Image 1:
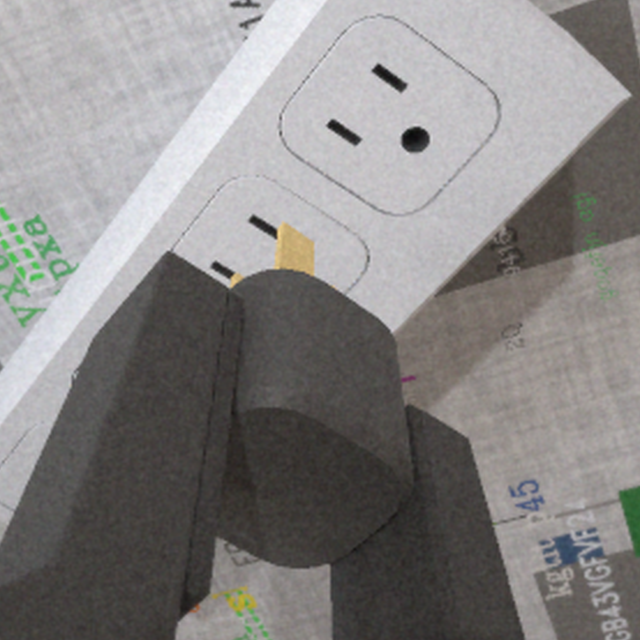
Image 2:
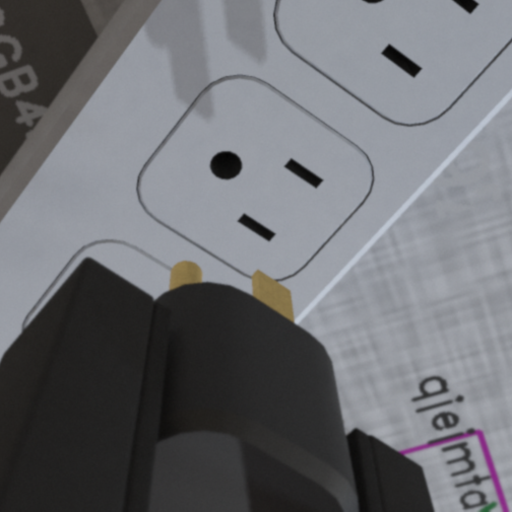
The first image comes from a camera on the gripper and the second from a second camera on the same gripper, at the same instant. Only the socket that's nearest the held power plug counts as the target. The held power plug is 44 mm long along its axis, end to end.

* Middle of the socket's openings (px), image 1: [267, 263]
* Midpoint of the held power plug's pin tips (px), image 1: [297, 275]
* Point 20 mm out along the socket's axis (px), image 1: [262, 329]
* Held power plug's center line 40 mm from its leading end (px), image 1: [287, 465]
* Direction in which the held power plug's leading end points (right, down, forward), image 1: [0.01, -0.45, 0.89]
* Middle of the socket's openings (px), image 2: [255, 184]
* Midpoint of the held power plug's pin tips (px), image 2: [217, 292]
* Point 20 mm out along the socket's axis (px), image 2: [257, 249]
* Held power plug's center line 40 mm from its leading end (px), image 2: [217, 499]
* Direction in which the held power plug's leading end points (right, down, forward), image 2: [-0.03, -0.42, 0.91]
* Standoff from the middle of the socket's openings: 17 mm
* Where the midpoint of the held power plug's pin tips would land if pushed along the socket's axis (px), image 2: [220, 232]
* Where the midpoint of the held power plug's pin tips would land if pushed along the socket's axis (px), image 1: [297, 222]
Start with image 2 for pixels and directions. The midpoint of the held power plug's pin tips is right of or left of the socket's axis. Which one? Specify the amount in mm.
Left, 6 mm
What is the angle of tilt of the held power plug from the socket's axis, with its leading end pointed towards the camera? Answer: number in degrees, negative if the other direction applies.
-1
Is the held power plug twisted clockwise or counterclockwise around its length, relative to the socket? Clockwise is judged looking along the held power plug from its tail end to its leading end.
Clockwise
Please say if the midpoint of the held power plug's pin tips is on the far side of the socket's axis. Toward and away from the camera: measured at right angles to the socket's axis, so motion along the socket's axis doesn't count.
Yes
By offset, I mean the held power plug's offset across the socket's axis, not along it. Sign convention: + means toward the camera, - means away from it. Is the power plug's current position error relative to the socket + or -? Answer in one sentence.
The error is -.
